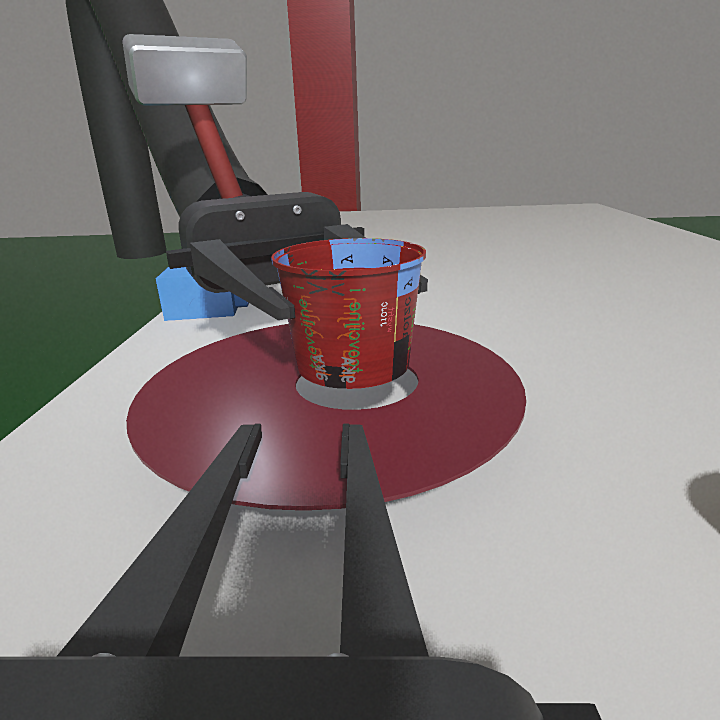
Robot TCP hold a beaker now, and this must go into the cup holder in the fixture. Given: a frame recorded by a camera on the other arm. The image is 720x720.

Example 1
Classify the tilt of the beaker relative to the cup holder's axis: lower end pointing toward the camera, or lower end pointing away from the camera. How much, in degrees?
toward, 0.1°
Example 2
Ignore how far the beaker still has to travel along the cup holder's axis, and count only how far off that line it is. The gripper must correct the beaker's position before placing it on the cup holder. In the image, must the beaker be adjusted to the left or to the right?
To the right
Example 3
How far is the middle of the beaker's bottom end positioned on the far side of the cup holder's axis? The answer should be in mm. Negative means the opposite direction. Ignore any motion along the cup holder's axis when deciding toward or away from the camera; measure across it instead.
+2.2
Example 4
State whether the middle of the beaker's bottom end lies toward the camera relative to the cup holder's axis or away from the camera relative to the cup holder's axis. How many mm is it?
away, 2.2 mm
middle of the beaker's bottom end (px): [353, 363]
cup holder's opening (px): [356, 379]
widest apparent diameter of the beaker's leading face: 111 px
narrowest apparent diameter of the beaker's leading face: 45 px
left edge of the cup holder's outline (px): [295, 382]
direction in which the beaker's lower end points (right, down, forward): [0.03, 0.91, 0.40]
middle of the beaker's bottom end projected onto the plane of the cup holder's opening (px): [354, 377]
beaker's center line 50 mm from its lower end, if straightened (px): [348, 253]
